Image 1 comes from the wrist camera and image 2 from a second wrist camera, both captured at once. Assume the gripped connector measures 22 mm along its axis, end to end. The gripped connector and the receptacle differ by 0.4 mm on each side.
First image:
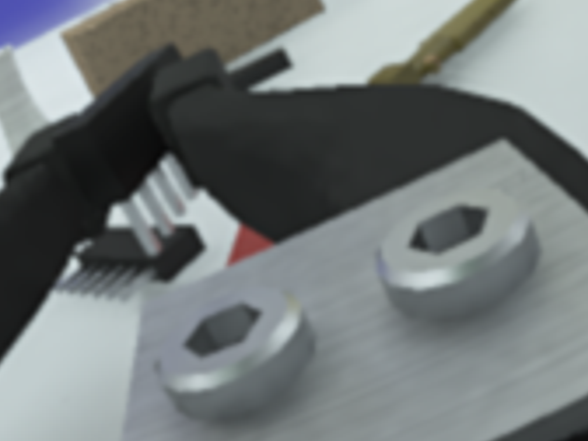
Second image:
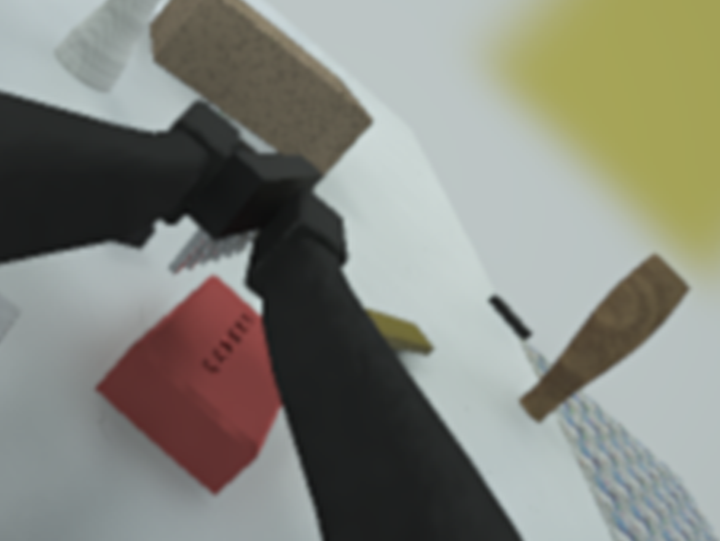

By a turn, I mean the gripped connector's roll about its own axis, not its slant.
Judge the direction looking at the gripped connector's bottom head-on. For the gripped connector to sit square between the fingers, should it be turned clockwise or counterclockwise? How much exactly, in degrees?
clockwise, 22°

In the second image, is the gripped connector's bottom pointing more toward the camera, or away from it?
away

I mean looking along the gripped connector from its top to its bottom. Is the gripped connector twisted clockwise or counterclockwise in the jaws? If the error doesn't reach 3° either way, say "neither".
clockwise
